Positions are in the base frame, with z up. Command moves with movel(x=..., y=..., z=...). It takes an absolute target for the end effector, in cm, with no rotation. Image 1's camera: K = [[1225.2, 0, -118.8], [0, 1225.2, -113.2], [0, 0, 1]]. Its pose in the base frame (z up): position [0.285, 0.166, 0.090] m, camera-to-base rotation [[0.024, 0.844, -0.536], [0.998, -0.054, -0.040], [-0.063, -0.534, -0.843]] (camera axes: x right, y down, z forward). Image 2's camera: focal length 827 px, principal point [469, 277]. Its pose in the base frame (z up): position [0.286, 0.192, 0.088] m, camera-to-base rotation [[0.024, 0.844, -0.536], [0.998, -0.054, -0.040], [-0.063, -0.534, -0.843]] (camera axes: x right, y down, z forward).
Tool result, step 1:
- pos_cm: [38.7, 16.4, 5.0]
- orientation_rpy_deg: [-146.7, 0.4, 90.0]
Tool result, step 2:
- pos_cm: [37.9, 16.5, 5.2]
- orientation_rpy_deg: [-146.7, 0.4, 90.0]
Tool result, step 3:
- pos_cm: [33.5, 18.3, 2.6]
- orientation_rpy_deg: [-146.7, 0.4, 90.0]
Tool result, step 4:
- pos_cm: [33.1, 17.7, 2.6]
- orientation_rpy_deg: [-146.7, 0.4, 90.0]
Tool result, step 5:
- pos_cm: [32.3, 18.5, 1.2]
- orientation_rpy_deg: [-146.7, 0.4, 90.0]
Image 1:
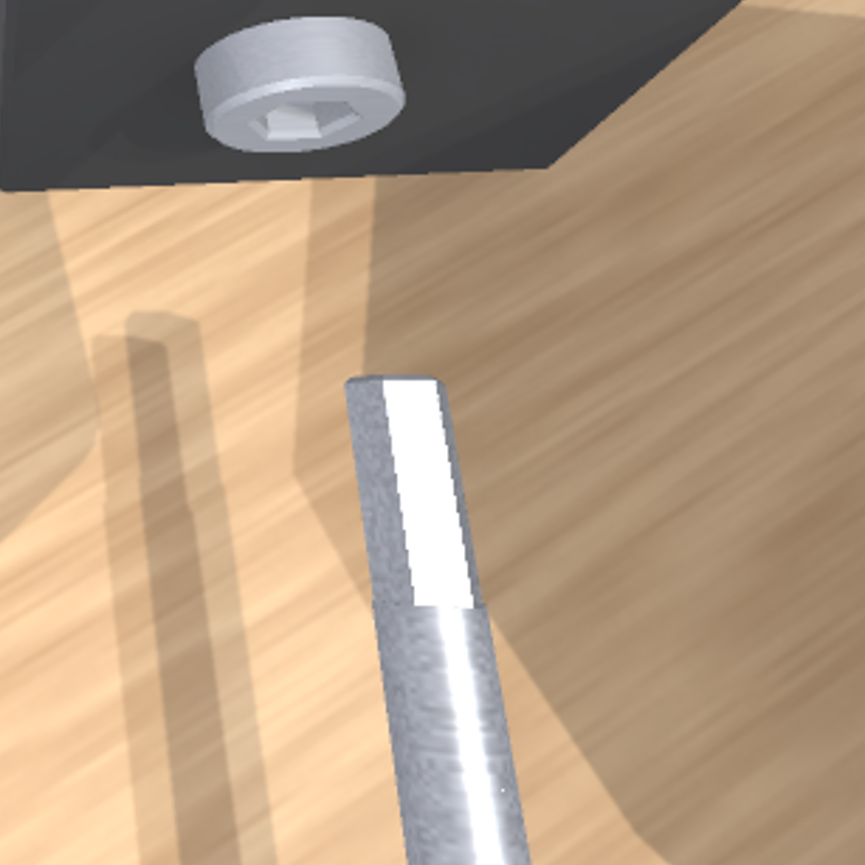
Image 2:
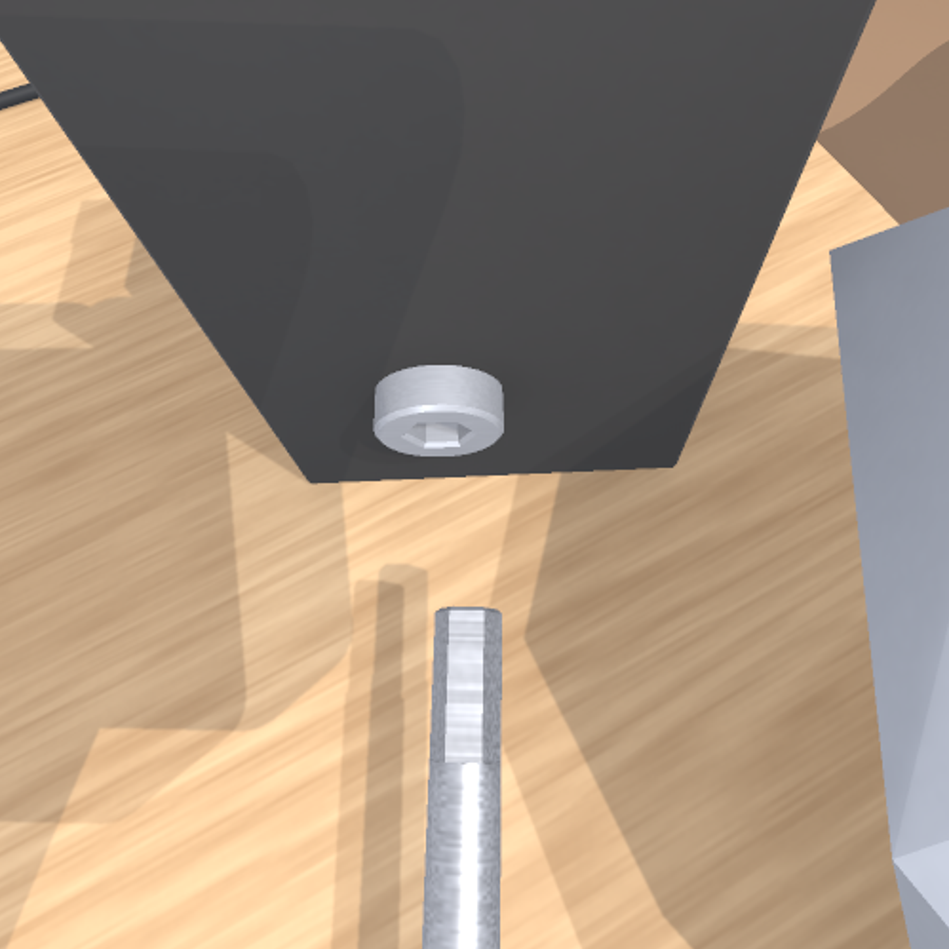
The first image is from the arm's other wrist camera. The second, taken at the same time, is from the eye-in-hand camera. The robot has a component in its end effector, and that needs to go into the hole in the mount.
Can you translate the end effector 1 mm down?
movel(x=32.3, y=18.5, z=1.1)
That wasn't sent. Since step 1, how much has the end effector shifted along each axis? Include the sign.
[-6.4, 2.1, -3.8]
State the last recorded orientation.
[-146.7, 0.4, 90.0]
